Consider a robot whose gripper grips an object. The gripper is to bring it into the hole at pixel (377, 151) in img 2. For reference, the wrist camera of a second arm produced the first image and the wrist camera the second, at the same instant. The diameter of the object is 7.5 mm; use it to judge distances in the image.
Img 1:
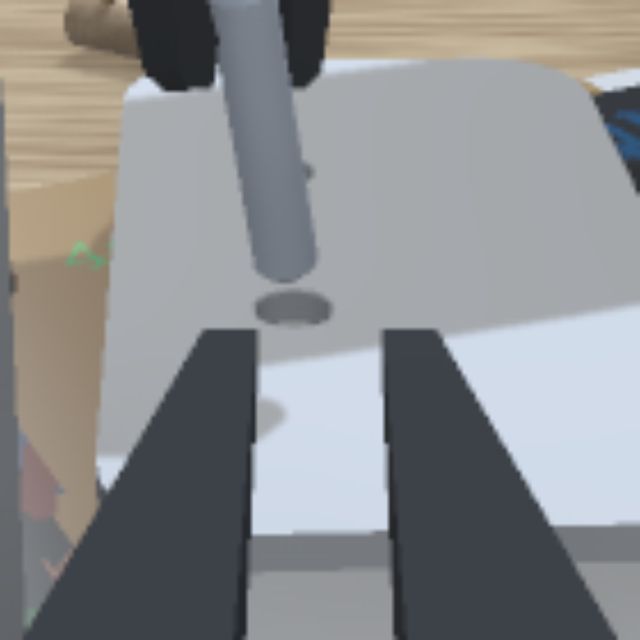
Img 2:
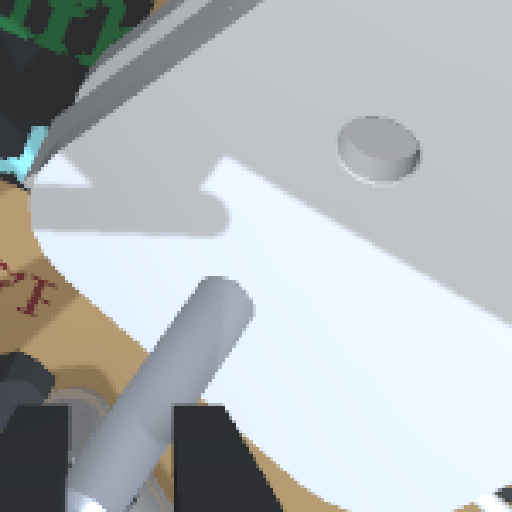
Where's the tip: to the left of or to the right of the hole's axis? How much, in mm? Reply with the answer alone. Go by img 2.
left, 11.5 mm
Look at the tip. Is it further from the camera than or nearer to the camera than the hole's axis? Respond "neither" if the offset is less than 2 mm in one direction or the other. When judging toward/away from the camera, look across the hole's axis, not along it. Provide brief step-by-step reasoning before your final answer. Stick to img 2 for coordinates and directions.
Img 2: tip at (229, 294), hole at (377, 151)
Img 1: tip at (287, 269), hole at (293, 308)
Let g be the gap along the axis, d the offset away from img 2's camera, and s the offset to the right in img 2
s ≈ -11.5 mm
In img 2 it looks 20.9 mm out along the axis: 0.64 g + 0.77 d + 0.03 s = 20.9
In img 1 it looks 4.4 mm out along the axis: 0.88 g - 0.39 d + 0.27 s = 4.4
Solving: g = 15.2 mm, d = 15.0 mm
Final answer: further
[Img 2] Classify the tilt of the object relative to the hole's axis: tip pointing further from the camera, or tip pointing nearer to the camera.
nearer
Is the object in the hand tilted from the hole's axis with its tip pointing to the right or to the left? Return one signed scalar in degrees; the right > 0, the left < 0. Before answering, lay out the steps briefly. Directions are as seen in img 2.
Tip at (229, 294)
30 mm back along its center line: (110, 470)
If it were straight, that would be at (164, 484)
The difference has a component of 56.8 px to the left
At about 9.44 px/mm, that's 56.8 / 9.44 = 6.0 mm
Its rear end leans asin(6.0 / 30) = 12° that way, so its tip points to the right
Final answer: 12
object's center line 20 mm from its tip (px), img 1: (263, 123)
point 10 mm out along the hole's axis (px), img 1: (294, 236)
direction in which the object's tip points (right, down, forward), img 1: [0.13, 0.88, 0.46]
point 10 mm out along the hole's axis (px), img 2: (362, 205)
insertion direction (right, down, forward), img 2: [0.27, -0.57, 0.77]
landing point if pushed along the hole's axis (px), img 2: (258, 213)
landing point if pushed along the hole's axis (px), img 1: (287, 385)
